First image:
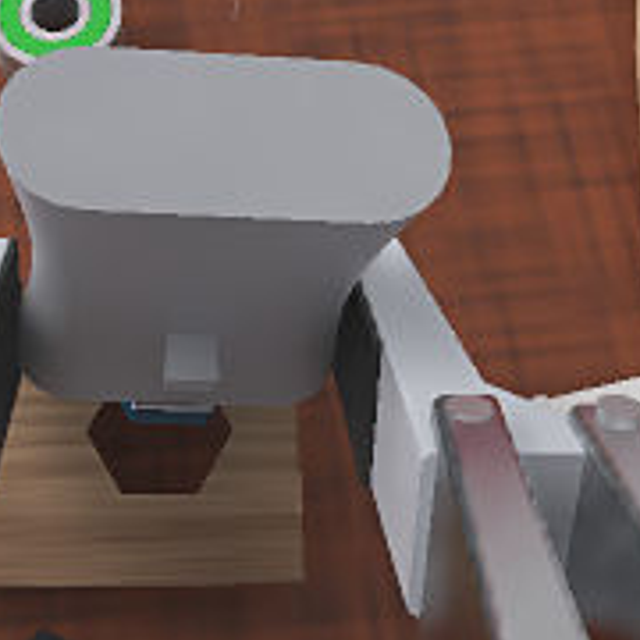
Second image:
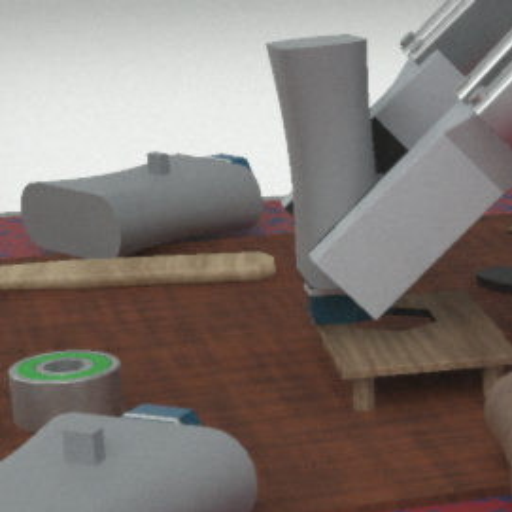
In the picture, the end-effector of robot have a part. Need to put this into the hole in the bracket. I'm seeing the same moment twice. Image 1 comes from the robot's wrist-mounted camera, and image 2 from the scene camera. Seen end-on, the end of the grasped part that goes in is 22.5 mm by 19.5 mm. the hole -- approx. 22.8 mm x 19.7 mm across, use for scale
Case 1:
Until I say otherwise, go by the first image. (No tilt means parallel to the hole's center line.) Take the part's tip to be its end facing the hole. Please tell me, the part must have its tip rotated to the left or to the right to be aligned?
To the right.
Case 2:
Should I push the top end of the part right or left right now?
Left
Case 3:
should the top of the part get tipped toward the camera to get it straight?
yes
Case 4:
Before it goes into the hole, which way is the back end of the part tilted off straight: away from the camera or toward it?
The back end is tilted 3.7° away from the camera.
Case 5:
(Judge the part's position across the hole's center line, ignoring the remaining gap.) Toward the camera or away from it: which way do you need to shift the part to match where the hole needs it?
Toward
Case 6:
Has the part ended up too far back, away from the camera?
Yes
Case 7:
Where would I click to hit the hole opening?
(159, 430)
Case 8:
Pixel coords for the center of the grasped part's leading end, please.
(168, 366)
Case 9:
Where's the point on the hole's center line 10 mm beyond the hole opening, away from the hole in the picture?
(158, 412)
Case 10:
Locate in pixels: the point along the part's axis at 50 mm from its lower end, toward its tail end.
(208, 206)
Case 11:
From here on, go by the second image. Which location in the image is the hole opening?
(393, 318)
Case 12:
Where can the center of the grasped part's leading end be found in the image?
(351, 315)
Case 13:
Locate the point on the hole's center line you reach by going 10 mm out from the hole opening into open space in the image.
(391, 278)
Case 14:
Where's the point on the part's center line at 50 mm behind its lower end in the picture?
(323, 108)
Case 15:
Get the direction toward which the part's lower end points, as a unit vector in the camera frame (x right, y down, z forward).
[0.10, 0.96, 0.26]
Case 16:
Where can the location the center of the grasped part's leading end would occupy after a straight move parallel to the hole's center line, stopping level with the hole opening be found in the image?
(351, 320)
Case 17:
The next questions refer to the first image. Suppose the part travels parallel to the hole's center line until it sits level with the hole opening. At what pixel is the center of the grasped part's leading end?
(168, 368)
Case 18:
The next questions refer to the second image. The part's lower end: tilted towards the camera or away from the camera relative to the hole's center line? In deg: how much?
towards, 5.0°
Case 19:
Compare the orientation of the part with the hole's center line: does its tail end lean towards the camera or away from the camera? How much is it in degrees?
away, 5.0°
